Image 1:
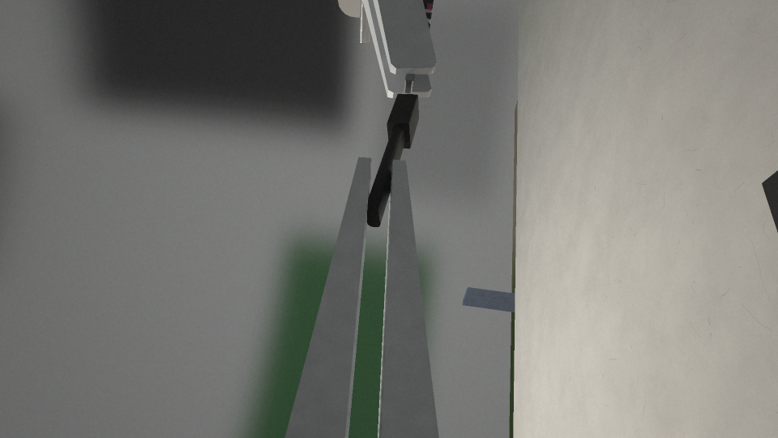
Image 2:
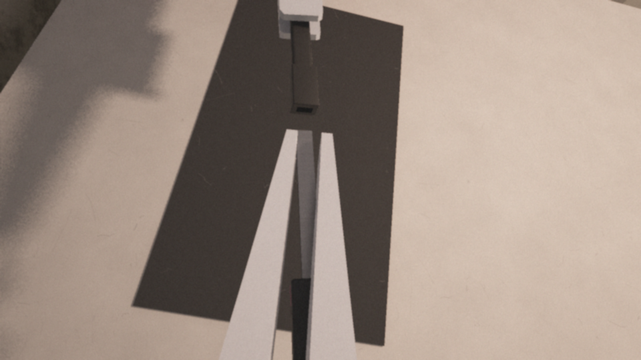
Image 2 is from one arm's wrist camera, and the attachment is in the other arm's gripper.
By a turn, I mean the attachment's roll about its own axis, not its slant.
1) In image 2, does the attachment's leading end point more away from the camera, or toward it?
toward

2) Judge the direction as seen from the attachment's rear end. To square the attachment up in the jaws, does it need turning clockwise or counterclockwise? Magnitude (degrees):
clockwise, 9°

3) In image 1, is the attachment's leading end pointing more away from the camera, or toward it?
away
